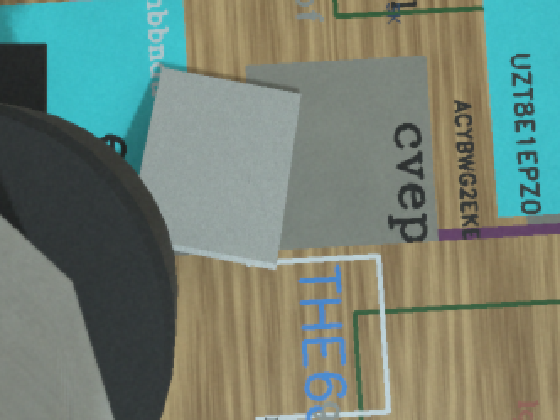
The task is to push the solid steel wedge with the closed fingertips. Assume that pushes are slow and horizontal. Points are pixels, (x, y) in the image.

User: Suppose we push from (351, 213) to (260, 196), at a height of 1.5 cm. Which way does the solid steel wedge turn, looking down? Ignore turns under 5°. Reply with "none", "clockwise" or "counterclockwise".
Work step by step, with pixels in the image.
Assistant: In the image, it goes mostly left.
The center of mass is at (211, 187).
The push's line passes through the center of mass.
Pushing left, through the center of mass, slides it with almost no turn.
Answer: none
